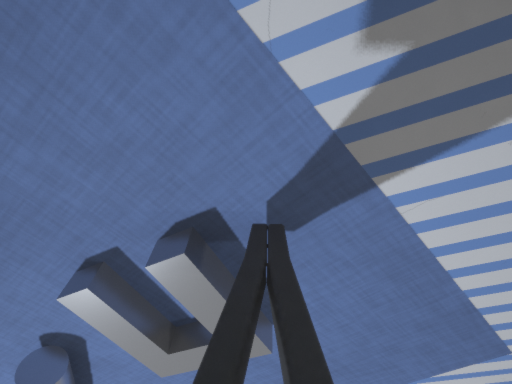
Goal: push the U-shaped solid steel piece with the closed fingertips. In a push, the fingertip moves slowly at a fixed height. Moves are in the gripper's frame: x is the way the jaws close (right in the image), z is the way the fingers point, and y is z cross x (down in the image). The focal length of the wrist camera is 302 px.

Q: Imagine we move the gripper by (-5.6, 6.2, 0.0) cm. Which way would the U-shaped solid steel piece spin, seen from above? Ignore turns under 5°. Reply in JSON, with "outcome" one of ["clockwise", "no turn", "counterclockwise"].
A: {"outcome": "counterclockwise"}
